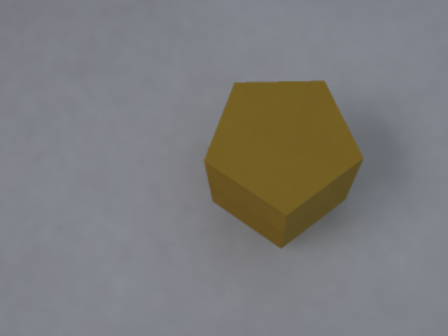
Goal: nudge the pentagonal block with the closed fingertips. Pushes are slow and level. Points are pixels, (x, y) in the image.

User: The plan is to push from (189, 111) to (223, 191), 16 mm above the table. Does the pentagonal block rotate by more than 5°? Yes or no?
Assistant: Yes
